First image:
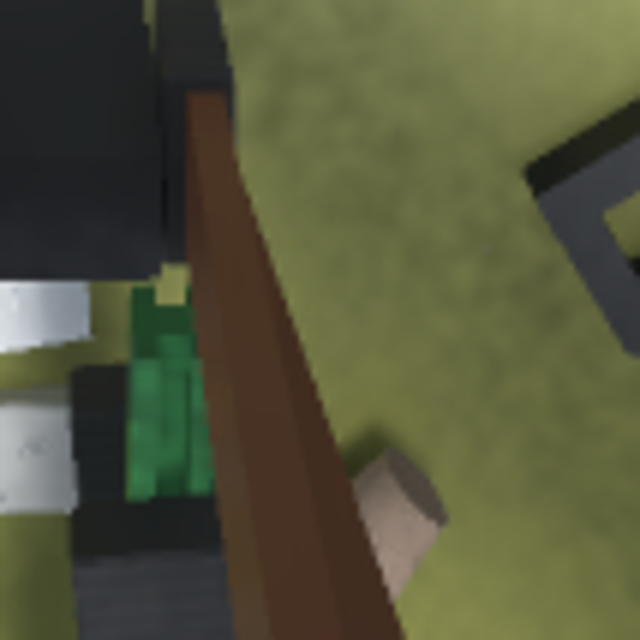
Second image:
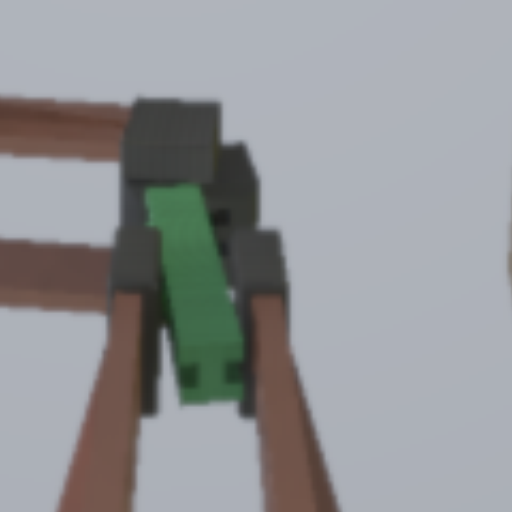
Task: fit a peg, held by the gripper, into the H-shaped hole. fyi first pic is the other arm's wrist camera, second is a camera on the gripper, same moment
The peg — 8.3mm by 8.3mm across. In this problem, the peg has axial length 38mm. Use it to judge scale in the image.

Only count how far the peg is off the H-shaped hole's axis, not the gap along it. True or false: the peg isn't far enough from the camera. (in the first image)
True
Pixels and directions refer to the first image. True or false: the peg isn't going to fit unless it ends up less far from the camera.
False
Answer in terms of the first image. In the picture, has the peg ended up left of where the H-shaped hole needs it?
No
